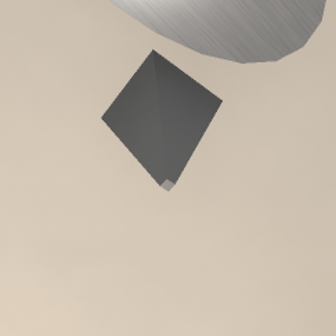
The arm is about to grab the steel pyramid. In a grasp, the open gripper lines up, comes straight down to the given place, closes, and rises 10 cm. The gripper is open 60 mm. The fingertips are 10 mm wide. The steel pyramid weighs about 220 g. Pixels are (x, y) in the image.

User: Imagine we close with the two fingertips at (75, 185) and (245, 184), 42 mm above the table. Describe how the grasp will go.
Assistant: It slips out as the fingers close.
